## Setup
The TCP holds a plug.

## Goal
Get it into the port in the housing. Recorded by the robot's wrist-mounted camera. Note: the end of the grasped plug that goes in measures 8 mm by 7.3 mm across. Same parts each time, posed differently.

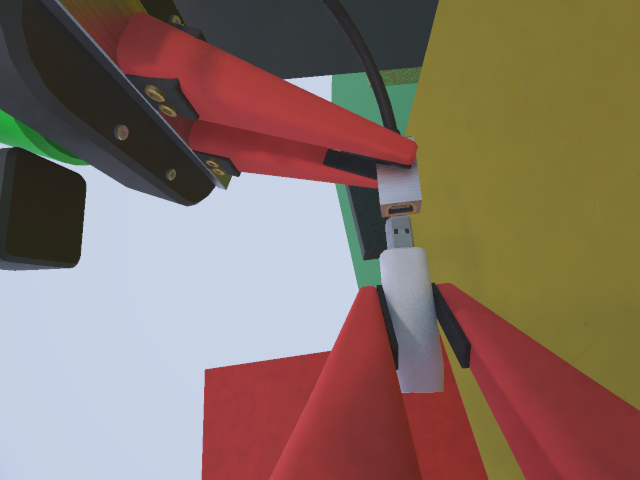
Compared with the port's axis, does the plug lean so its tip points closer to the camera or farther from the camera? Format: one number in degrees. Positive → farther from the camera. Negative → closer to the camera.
8
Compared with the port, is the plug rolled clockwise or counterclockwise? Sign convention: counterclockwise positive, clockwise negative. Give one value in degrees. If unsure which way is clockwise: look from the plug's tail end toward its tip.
-8
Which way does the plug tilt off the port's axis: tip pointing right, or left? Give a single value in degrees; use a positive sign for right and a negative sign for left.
-1
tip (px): x=398, y=220
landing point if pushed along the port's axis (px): x=396, y=207
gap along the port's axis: 4.8 mm

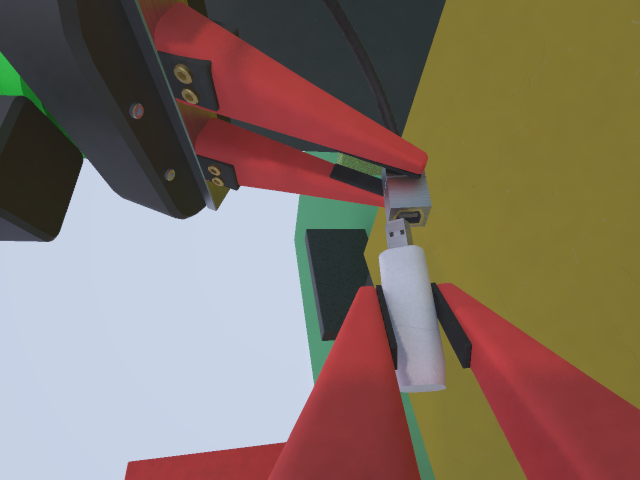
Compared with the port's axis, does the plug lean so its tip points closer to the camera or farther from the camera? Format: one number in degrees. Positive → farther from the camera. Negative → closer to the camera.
4
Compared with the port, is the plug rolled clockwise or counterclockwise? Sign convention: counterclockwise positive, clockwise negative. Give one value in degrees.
17
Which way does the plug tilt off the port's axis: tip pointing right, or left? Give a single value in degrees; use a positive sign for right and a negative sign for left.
-1
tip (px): x=397, y=225
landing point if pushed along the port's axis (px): x=396, y=218
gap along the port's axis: 2.8 mm

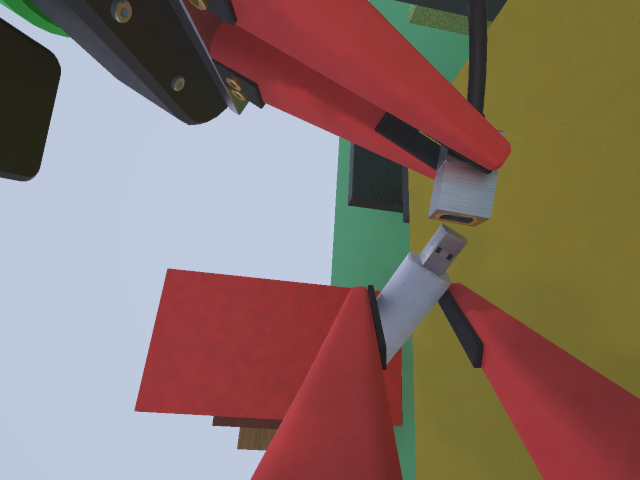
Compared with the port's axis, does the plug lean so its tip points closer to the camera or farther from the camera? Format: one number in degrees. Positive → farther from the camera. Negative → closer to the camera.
-21
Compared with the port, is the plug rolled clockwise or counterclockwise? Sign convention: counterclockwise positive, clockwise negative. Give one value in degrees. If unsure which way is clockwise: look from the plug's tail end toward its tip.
0
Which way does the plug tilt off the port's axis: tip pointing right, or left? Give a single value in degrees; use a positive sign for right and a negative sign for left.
26
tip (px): x=455, y=233
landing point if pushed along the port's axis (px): x=457, y=220
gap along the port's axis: 3.7 mm
